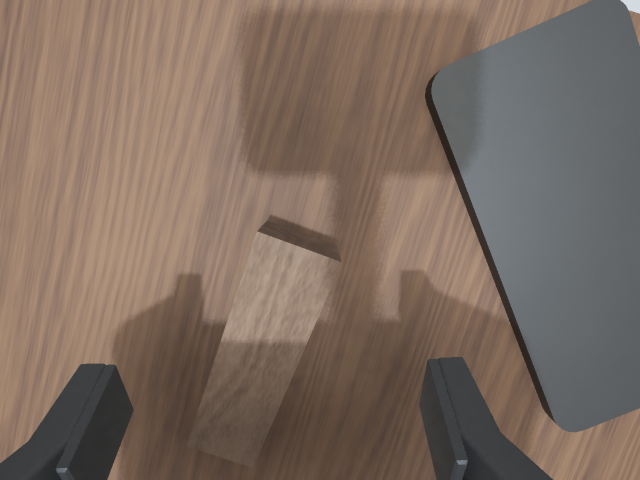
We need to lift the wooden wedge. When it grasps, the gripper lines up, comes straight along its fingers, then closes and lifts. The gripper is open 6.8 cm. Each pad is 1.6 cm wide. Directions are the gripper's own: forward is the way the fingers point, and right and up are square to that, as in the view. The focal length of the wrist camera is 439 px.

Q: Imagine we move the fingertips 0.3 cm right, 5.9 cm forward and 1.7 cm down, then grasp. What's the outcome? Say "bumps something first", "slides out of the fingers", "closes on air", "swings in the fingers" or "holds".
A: holds

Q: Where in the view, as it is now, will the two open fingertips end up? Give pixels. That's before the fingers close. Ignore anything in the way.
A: [204, 280] and [392, 277]

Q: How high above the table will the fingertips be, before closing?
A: 0.5 cm

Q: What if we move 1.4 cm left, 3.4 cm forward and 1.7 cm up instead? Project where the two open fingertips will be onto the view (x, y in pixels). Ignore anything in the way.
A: [103, 241] and [354, 237]

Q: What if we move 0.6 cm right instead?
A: [151, 386] and [448, 381]

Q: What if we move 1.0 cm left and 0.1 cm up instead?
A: [82, 384] and [381, 379]
